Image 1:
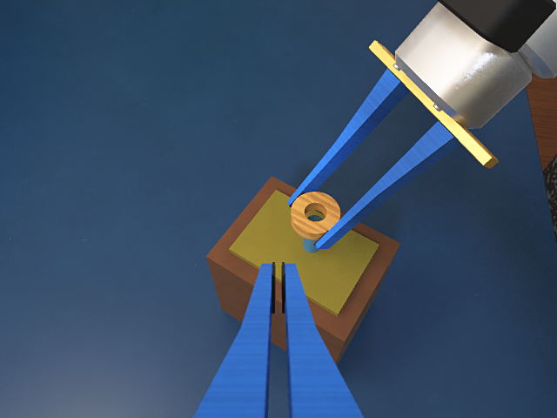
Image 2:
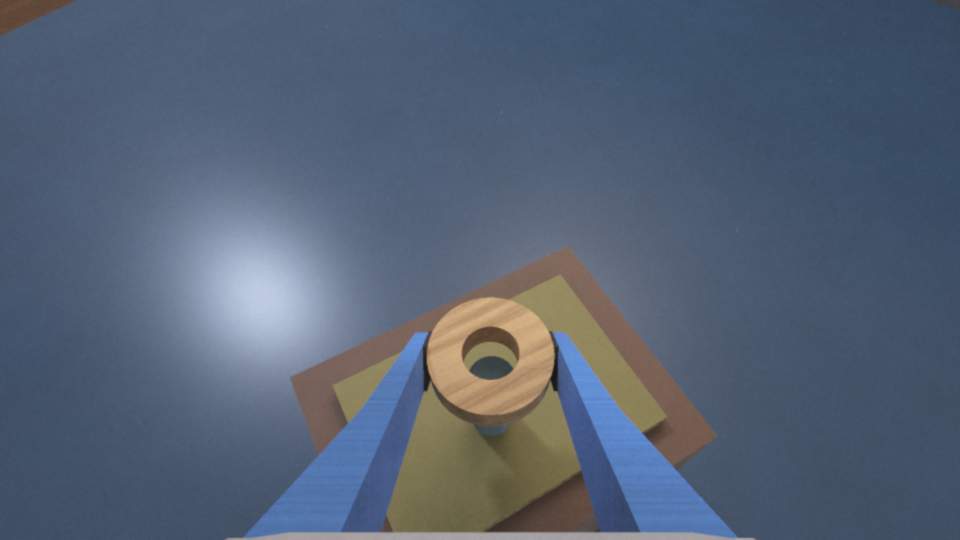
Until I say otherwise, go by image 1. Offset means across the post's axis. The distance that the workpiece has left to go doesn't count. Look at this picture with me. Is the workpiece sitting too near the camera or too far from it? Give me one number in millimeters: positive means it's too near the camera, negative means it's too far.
+0.6 mm

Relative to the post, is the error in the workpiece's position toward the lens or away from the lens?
Toward the lens
